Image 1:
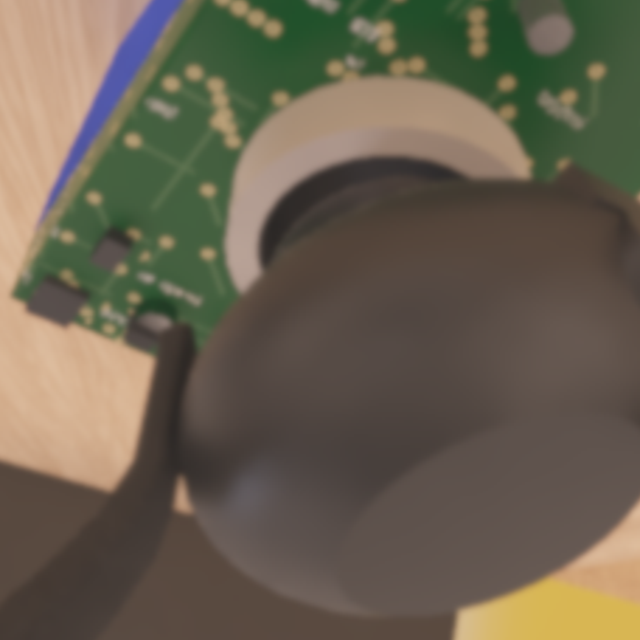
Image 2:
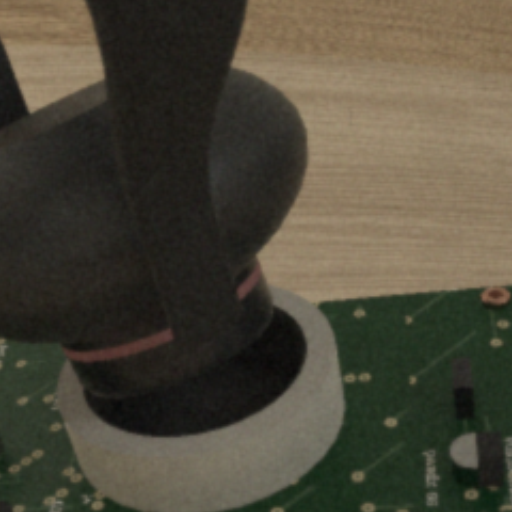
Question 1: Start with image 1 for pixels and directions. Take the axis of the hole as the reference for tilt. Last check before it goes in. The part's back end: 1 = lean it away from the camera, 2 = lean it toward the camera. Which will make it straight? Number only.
1
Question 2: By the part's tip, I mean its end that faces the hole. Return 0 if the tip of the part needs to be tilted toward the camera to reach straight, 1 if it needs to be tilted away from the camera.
0
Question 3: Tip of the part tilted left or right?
Left
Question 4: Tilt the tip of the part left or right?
Right
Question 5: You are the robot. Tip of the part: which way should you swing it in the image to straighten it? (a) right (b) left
a
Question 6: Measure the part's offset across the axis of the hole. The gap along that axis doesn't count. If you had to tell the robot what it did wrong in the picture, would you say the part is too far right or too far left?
I'd say it's too far left.
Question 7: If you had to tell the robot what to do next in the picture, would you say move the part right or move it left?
I'd say move it right.
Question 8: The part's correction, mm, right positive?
0.9 mm
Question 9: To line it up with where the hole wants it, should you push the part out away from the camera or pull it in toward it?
Push out
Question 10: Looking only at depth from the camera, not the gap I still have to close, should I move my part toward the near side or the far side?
Toward the far side.
